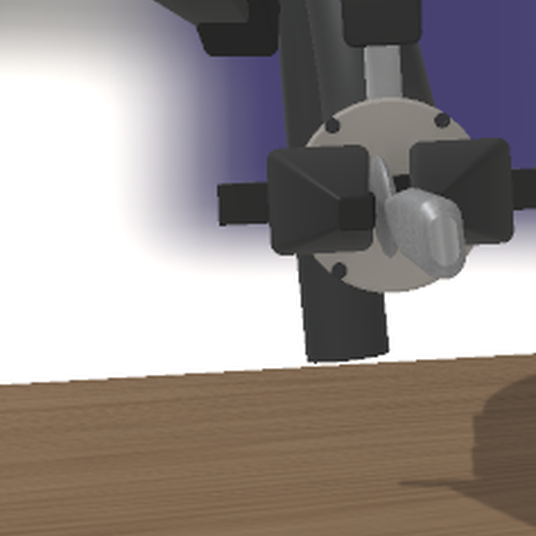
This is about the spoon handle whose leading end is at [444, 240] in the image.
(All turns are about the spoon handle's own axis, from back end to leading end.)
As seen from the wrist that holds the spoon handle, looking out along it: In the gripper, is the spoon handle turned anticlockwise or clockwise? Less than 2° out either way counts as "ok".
Clockwise
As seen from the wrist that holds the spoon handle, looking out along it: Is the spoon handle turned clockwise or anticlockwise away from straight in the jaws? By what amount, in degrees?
Clockwise, 4°
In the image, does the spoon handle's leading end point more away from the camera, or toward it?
Toward
